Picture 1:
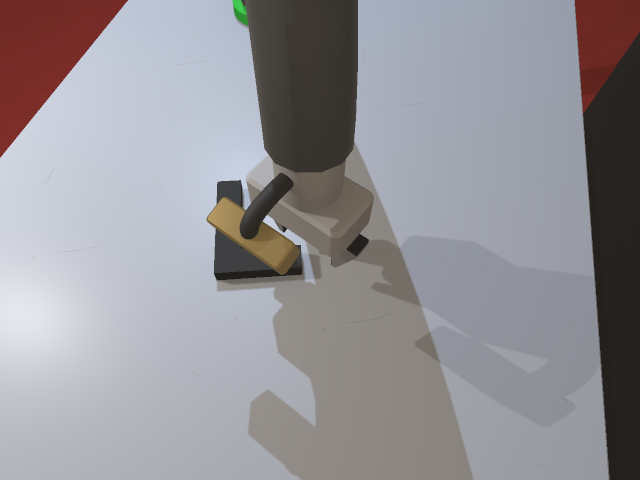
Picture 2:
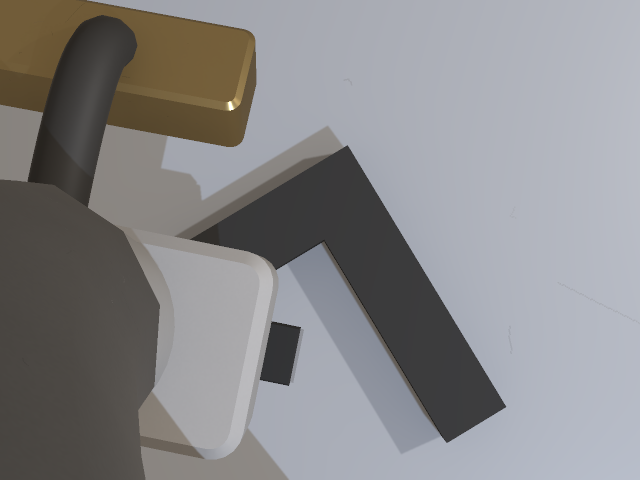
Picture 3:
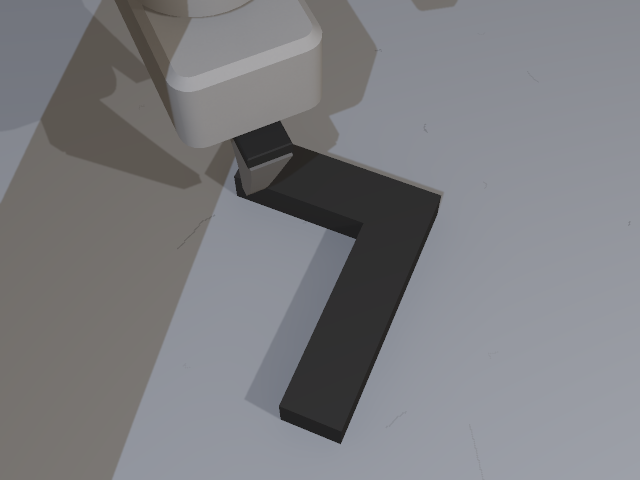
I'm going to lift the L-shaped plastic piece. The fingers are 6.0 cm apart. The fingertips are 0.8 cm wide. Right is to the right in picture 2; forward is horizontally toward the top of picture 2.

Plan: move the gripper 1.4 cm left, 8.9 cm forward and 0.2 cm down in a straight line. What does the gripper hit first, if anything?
Nothing
